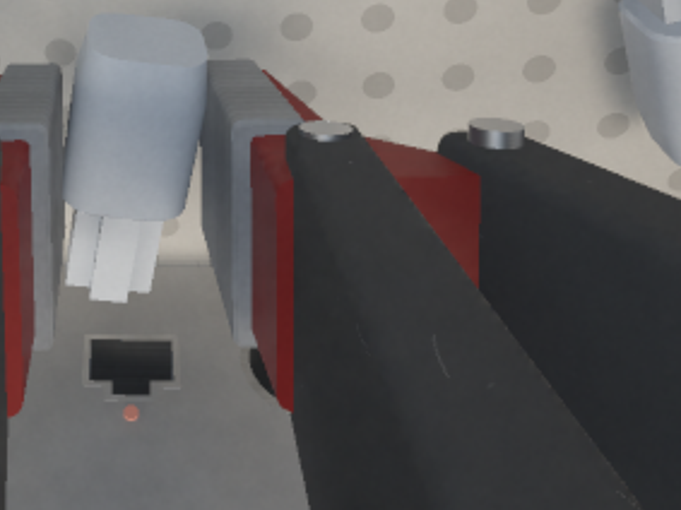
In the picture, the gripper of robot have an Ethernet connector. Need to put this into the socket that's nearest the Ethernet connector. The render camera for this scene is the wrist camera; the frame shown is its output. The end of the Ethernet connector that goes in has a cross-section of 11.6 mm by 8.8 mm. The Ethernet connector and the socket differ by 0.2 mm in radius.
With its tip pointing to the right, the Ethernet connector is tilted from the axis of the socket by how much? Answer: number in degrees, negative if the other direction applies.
-9

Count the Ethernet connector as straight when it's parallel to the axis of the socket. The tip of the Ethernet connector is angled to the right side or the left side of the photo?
It is angled to the left side.

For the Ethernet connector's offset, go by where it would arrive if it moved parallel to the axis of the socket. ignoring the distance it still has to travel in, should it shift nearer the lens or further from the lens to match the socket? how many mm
nearer the lens, 3 mm

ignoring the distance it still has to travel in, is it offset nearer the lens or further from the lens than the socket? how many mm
further from the lens, 3 mm

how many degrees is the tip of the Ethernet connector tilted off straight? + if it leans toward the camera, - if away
+3°

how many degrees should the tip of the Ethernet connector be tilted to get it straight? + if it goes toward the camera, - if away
-3°

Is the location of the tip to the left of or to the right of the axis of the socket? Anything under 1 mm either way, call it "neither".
left

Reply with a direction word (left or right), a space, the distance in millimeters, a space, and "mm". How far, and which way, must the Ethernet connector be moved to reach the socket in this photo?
right 3 mm

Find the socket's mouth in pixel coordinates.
(131,360)

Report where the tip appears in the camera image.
(107,272)

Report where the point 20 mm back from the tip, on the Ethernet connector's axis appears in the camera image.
(127,155)

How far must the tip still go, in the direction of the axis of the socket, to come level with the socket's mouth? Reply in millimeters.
13 mm

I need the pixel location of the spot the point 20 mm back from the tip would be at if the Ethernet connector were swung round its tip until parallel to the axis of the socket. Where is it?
(104,158)
